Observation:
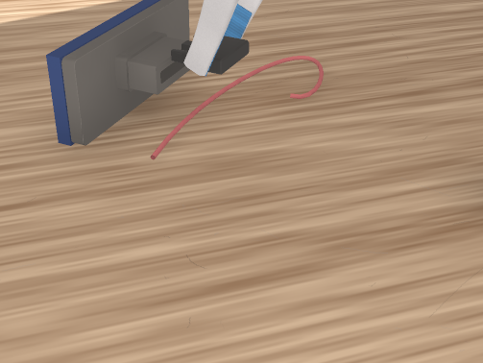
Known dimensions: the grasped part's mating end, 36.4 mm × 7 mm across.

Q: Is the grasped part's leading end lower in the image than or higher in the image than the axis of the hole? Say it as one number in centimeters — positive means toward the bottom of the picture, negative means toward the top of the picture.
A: -1.38
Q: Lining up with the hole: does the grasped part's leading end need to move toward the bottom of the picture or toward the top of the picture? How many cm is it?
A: down, 1.38 cm
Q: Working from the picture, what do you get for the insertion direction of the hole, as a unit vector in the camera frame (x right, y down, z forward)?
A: [-0.93, -0.25, 0.28]
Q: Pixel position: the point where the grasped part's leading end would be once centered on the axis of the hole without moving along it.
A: [176, 67]
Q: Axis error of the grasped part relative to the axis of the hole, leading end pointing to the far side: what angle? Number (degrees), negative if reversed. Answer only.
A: +2
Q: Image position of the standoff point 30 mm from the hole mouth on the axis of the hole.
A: [217, 76]
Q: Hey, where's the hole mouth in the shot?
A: [175, 67]
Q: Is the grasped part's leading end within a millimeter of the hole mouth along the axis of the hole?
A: yes
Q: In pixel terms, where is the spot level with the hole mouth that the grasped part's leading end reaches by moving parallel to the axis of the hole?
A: [183, 46]
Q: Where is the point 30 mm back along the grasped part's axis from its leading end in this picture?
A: [225, 55]
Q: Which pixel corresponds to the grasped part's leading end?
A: [184, 47]
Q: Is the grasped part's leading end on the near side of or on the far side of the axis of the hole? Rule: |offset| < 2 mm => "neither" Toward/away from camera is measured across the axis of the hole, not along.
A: far side
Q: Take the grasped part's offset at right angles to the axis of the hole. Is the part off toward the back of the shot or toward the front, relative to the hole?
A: Toward the back
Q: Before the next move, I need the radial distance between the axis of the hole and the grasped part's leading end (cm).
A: 1.52 cm
